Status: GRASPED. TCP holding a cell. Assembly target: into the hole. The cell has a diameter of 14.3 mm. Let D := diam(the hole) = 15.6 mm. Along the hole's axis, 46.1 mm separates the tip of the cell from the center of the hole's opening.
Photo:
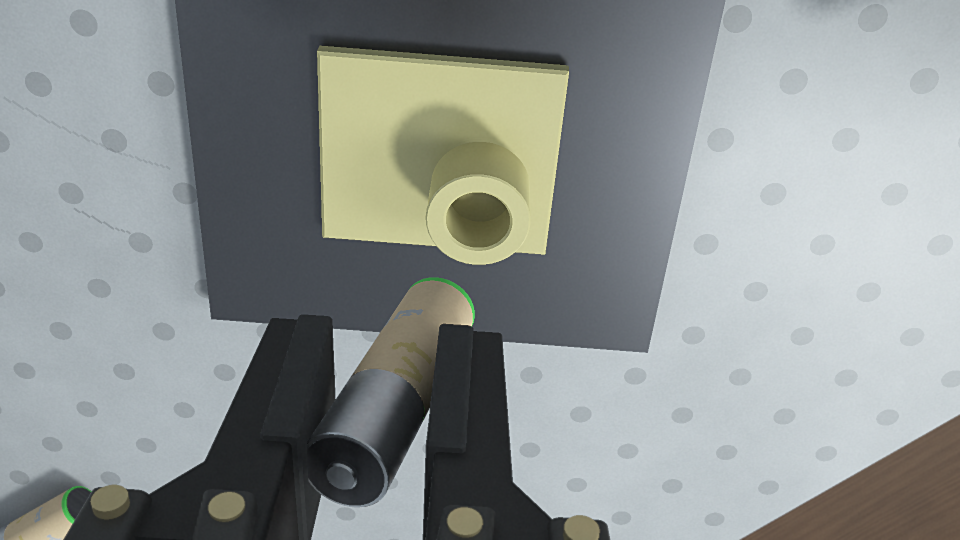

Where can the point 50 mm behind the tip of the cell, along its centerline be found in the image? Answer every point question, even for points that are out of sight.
[343, 472]
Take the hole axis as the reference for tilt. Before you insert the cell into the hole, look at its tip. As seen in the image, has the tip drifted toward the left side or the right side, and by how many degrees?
The right side, 13 degrees
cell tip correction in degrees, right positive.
-13
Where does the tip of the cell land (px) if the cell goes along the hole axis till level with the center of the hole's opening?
[453, 193]
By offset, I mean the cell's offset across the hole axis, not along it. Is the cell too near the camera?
Yes
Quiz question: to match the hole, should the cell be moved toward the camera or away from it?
Away from it
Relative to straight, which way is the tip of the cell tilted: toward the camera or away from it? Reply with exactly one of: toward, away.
away
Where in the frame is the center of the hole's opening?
[477, 221]
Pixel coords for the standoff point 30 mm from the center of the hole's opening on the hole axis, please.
[472, 293]
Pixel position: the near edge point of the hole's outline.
[480, 193]
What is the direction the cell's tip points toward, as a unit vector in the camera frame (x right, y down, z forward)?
[0.26, -0.46, 0.85]
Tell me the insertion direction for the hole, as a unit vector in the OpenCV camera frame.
[0.04, -0.56, 0.83]
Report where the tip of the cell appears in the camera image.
[440, 308]
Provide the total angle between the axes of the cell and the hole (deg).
14°
